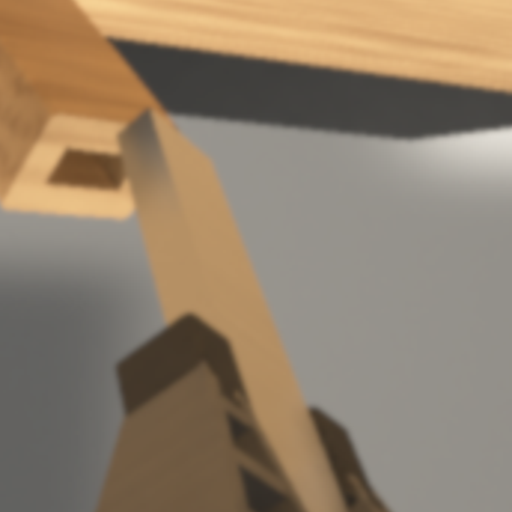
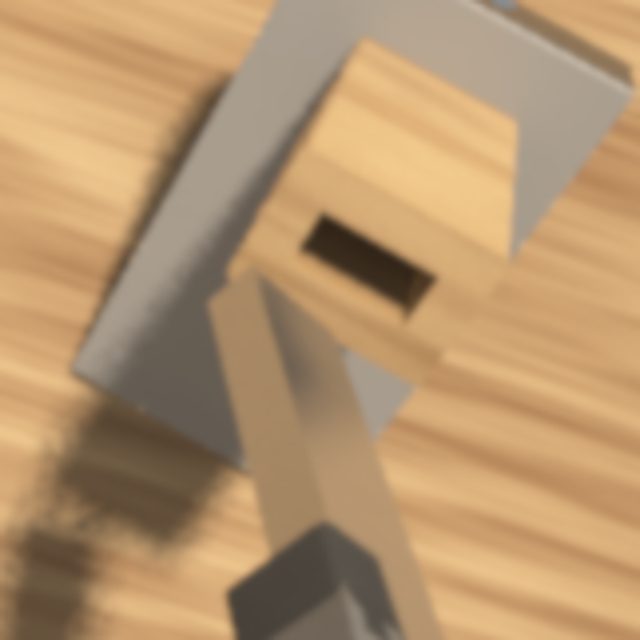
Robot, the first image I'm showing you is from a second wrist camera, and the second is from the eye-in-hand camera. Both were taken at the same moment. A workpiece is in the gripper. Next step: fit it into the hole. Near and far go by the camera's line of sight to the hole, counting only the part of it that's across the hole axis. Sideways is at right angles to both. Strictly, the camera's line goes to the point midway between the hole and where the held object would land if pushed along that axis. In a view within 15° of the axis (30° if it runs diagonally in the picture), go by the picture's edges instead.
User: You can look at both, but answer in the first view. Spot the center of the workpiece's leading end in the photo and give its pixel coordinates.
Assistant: (163, 146)

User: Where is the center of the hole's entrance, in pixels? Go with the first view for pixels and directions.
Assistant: (93, 170)

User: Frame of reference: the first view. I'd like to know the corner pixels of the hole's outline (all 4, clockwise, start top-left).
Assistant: (66, 147), (140, 156), (118, 191), (44, 184)

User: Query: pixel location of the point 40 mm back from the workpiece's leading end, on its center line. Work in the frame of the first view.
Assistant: (216, 307)

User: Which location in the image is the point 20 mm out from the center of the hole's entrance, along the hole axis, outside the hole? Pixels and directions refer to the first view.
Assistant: (149, 252)

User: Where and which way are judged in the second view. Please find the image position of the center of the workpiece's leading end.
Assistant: (271, 316)

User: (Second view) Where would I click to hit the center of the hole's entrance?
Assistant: (363, 269)

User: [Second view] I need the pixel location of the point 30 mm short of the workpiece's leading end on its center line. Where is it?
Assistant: (317, 469)

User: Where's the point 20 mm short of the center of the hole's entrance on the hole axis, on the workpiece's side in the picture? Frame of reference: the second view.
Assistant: (343, 333)

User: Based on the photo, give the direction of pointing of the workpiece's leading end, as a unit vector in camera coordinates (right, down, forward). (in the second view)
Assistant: [-0.02, -0.62, 0.79]

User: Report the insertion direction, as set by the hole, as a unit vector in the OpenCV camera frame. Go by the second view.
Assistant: [0.32, -0.46, 0.83]

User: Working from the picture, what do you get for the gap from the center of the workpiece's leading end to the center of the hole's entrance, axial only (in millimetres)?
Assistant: 4.3 mm

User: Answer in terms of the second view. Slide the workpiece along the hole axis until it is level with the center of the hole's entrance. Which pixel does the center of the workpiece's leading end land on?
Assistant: (276, 303)

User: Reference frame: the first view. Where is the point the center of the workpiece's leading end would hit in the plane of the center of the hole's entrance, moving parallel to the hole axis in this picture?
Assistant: (150, 130)

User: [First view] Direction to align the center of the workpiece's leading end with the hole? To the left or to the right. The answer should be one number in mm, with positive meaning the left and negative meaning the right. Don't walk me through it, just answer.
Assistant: +11.7

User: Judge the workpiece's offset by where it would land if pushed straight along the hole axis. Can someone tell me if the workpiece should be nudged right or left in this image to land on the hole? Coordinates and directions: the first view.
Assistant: It should be nudged left.

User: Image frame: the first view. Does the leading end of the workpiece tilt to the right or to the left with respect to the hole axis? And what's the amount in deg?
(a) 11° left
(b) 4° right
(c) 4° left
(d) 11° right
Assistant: d

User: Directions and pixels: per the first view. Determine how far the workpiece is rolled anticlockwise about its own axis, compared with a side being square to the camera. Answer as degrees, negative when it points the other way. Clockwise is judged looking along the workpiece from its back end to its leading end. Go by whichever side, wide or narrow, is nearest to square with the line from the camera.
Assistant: +26

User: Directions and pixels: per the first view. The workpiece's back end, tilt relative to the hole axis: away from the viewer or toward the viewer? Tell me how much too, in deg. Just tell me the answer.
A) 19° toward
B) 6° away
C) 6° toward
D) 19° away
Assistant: A

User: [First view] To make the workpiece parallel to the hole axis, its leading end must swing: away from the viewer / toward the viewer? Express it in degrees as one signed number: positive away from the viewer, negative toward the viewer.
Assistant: -19

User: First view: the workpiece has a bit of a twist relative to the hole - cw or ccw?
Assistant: cw

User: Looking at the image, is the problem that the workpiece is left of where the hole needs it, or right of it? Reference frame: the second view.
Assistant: It's left of it.

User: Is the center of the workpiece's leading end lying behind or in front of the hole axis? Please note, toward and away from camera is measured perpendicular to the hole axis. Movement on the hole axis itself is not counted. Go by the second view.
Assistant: behind
